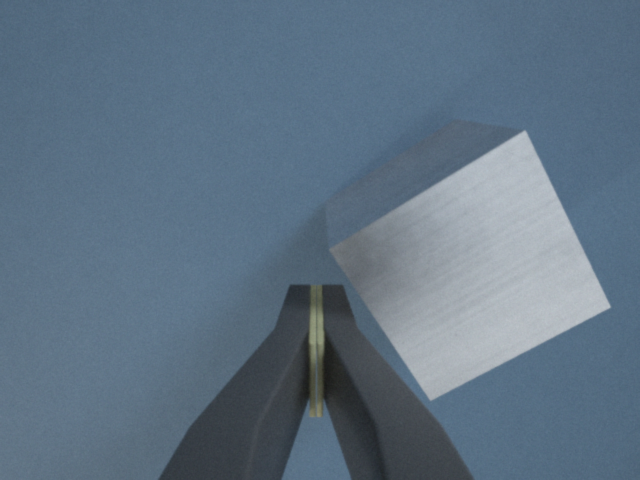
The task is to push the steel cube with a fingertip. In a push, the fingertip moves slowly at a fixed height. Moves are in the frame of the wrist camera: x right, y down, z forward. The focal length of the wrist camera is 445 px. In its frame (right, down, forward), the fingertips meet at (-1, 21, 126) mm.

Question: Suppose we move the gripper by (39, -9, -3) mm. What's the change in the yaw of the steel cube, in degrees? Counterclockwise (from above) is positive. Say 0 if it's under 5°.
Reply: 25

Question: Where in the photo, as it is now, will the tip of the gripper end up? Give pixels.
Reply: (455, 284)
